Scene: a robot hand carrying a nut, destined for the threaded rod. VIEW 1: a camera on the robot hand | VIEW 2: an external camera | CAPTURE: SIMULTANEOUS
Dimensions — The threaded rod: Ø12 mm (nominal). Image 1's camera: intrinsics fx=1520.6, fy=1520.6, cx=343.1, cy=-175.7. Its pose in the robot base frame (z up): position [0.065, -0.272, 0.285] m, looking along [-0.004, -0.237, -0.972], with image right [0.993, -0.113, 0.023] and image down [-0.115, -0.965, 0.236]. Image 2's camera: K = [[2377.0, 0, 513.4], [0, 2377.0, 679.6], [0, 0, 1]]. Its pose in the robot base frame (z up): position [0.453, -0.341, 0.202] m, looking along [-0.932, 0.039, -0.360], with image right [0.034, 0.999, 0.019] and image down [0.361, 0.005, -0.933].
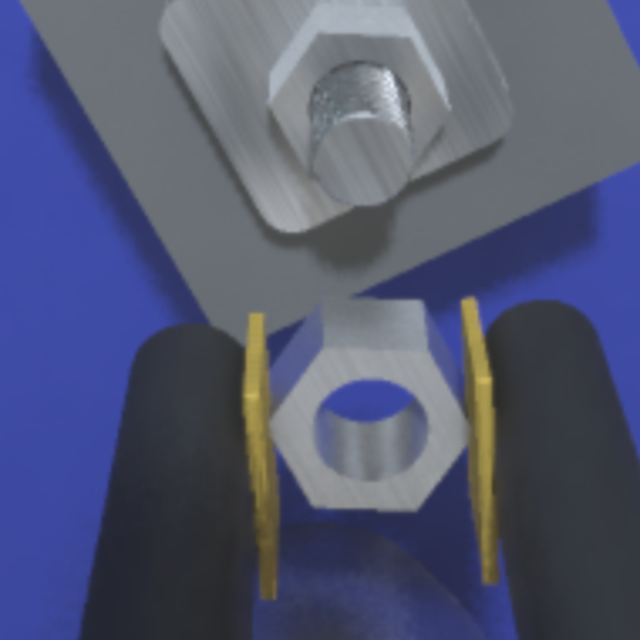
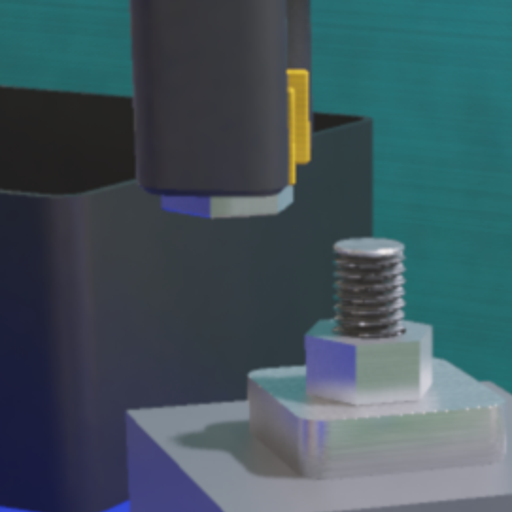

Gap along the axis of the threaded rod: 5.5 mm
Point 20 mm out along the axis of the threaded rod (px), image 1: (371, 252)

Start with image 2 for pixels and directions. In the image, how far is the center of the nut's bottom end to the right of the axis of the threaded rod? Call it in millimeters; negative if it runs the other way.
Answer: -22.9

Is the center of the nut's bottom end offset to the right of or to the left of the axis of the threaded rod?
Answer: Left
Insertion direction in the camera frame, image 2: [-0.02, 0.93, 0.36]

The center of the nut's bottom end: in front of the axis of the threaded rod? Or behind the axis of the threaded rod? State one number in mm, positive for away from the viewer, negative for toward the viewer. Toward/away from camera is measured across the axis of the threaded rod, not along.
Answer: +3.6

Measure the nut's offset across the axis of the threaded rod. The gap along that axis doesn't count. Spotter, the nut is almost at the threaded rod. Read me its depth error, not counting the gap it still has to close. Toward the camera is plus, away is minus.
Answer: -3.6 mm
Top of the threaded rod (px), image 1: (363, 161)
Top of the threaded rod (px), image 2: (369, 244)
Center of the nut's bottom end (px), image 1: (366, 374)
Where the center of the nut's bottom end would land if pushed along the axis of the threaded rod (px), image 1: (364, 346)
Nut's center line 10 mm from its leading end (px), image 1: (370, 429)
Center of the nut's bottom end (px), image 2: (228, 206)
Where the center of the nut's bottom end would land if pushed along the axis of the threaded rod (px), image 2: (228, 240)
